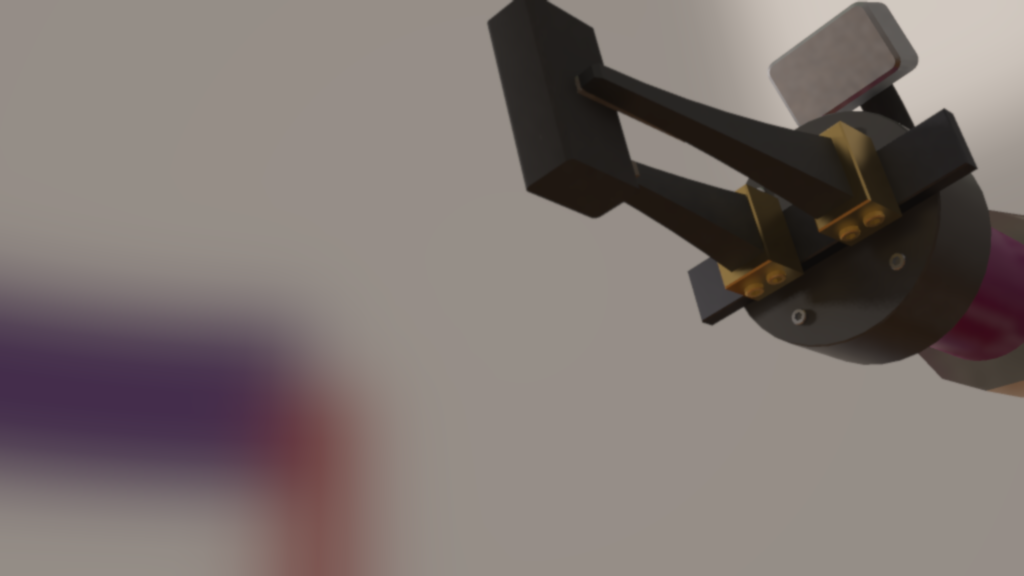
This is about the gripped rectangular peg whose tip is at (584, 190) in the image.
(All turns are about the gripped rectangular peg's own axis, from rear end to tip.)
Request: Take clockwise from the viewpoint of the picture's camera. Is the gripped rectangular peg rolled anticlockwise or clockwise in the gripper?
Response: Clockwise
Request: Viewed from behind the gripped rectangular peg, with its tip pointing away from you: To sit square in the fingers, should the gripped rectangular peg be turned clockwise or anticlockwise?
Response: Clockwise
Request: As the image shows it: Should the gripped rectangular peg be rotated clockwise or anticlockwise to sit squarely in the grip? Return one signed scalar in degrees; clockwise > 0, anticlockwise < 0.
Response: -4
